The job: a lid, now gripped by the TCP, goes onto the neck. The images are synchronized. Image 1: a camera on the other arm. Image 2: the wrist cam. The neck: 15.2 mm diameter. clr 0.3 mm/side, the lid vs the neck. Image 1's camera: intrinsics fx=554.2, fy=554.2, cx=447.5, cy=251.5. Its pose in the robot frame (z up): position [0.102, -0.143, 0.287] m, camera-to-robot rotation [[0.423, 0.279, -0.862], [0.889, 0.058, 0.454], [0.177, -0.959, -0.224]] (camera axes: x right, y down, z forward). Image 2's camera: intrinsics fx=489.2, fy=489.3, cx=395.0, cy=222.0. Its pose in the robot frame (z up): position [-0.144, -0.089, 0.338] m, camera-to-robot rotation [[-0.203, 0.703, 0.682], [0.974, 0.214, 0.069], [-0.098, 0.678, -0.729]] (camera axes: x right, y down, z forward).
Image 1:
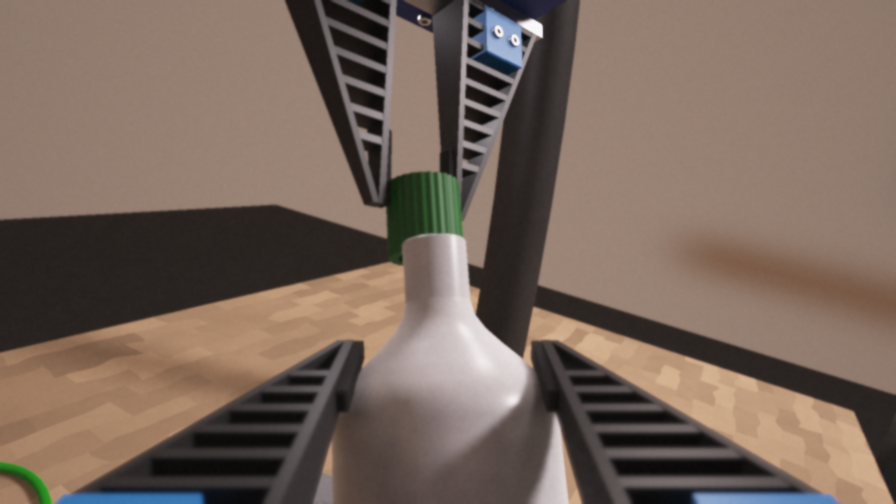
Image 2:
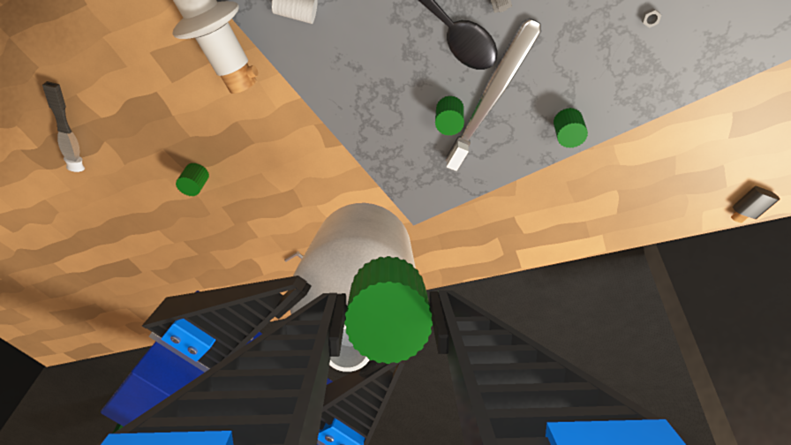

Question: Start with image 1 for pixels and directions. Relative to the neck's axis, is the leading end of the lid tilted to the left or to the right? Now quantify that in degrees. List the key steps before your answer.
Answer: Leading end at (426, 257)
20 mm back along its center line: (422, 191)
If it were straight, that would be at (422, 191)
The difference has a component of 0.0 px to the left
At about 3.45 px/mm, that's 0.0 / 3.45 = 0.0 mm
Its rear end leans asin(0.0 / 20) = 0° that way
Answer: 0°

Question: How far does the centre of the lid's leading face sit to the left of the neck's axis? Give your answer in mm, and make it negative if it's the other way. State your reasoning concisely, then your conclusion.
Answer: Leading end at (426, 257), neck at (433, 242)
Gap along the axis ≈ 2.0 mm
Pushed straight on, it lands at (426, 264)
Its miss has a component of 8.3 px to the left
Scale that way ≈ 3.84 px/mm
Offset = 8.3 / 3.84 = 2.2 mm
Answer: 2.2

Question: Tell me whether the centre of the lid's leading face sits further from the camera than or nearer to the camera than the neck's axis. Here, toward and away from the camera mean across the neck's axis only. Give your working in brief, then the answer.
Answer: Image 1: leading end at (426, 257), neck at (433, 242)
Image 2: leading end at (388, 291), neck at (346, 348)
Let g be the gap along the axis, d the offset away from image 1's camera, and s the offset to the right in image 1
s ≈ -2.1 mm
In image 1 it looks -4.1 mm out along the axis: 0.96 g - 0.27 d = -4.1
In image 2 it looks -17.2 mm out along the axis: 0.46 g - 0.77 d + 0.44 s = -17.2
Solving: g = 2.0 mm, d = 22.3 mm
Answer: Further
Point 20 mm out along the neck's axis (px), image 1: (428, 165)
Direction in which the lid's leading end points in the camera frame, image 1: [0.07, 0.96, -0.26]
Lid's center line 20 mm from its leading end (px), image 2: (388, 320)
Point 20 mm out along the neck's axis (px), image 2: (341, 385)
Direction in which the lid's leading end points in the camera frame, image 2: [-0.02, -0.22, 0.98]
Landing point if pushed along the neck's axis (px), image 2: (388, 289)
